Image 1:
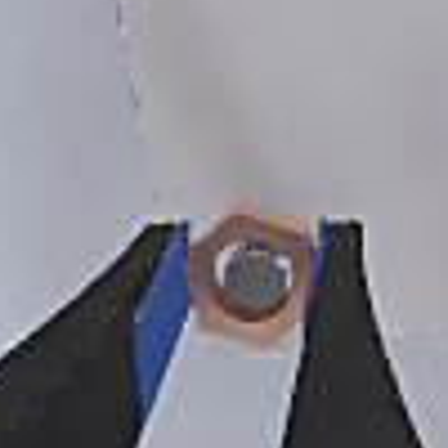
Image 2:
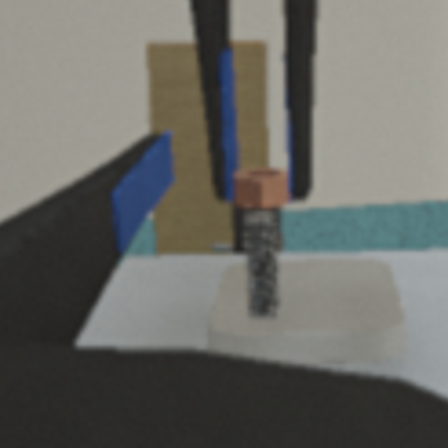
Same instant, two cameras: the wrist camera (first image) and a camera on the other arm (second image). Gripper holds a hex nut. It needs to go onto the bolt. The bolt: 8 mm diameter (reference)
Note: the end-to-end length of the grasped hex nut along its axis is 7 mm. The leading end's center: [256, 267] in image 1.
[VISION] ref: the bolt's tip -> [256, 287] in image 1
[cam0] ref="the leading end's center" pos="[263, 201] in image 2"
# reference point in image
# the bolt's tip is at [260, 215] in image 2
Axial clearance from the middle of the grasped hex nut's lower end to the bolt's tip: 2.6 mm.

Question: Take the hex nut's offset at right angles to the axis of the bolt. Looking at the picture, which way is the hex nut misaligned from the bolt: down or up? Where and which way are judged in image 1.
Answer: Up
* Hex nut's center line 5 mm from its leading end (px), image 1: [252, 277]
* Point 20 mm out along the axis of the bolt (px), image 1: [239, 328]
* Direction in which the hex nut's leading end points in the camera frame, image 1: [-0.01, -0.22, 0.97]
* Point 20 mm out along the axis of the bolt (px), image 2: [257, 129]
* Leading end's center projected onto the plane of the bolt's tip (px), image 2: [263, 212]
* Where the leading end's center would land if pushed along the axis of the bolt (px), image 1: [258, 262]

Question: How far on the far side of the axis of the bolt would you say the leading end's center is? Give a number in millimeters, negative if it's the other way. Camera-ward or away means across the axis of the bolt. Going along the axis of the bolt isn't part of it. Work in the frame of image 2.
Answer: 2.6

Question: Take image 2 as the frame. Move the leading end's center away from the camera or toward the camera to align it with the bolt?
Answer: Toward
